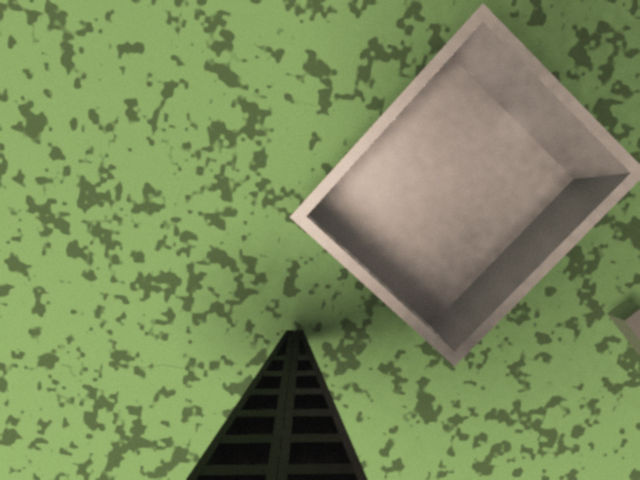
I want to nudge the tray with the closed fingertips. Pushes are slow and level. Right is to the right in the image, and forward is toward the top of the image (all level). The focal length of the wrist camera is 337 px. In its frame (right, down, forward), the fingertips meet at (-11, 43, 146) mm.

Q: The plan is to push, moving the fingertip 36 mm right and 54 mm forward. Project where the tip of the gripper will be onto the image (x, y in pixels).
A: (380, 215)

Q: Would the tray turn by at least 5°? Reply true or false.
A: true
